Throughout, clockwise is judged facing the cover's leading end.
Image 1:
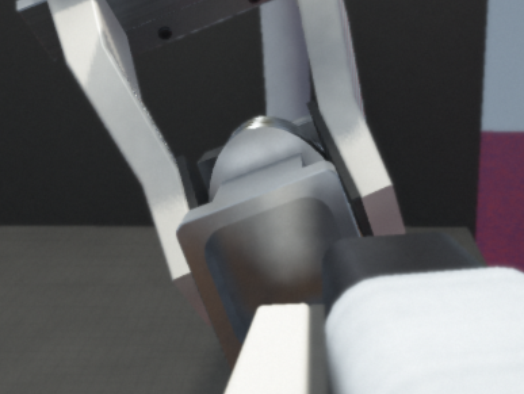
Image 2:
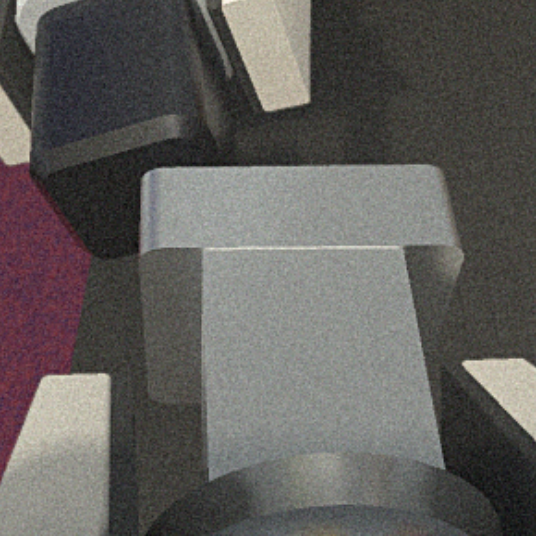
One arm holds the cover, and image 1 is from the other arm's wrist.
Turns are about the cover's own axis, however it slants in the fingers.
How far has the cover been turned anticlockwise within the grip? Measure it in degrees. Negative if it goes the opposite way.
-2.2

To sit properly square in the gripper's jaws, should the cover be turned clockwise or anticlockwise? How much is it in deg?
Anticlockwise, 2.2°
